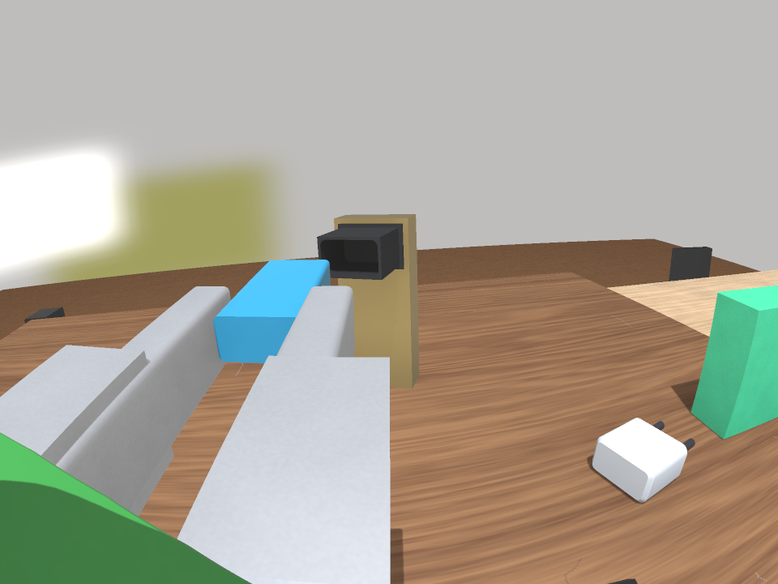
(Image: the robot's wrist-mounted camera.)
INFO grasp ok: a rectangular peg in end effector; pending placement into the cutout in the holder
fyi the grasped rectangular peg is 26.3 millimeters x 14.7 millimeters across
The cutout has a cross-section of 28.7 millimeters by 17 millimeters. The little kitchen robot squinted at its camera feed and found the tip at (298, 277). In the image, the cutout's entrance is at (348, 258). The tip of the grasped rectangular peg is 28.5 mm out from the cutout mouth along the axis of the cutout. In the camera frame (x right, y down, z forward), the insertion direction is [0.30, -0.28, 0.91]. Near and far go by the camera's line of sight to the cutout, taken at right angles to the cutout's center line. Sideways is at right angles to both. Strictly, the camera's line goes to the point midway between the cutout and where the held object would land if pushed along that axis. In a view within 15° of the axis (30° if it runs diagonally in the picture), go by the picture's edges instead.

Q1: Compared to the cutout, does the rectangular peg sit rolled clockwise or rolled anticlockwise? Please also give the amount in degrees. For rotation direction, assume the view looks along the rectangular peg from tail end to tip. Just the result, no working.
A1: clockwise, 3°
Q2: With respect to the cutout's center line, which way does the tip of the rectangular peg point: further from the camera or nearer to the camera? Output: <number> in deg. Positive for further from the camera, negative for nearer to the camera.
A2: 14
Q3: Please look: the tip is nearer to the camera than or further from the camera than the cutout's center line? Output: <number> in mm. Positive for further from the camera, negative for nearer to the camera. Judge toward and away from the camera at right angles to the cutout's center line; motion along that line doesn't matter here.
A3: 10.7
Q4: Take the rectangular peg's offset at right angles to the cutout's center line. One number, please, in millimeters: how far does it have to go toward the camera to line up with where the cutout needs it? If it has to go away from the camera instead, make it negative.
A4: +10.7 mm
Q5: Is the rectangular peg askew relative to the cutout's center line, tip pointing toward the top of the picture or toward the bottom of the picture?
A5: up
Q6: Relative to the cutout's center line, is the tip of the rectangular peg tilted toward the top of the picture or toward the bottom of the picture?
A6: up
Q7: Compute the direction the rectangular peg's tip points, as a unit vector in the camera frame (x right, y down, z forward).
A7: [0.00, -0.33, 0.94]
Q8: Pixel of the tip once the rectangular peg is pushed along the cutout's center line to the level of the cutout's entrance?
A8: (327, 261)
